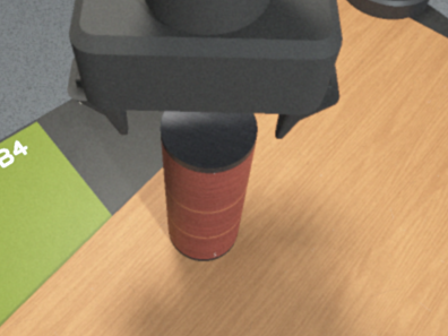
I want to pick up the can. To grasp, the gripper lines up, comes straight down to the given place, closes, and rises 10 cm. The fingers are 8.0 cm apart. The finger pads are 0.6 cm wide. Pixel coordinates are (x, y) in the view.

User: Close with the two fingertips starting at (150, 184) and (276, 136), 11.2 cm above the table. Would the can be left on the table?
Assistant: No.
